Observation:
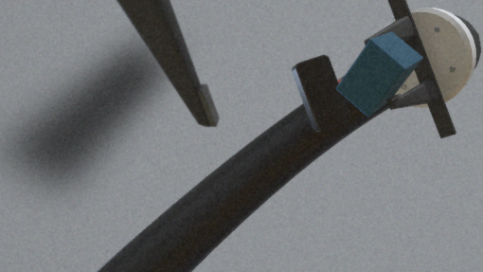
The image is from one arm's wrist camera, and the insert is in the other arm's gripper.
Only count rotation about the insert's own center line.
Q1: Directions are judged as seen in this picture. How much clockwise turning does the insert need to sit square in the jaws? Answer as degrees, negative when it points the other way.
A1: +29.5

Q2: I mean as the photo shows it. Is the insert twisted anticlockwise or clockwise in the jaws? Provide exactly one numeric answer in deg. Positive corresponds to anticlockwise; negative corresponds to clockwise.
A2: +29.5
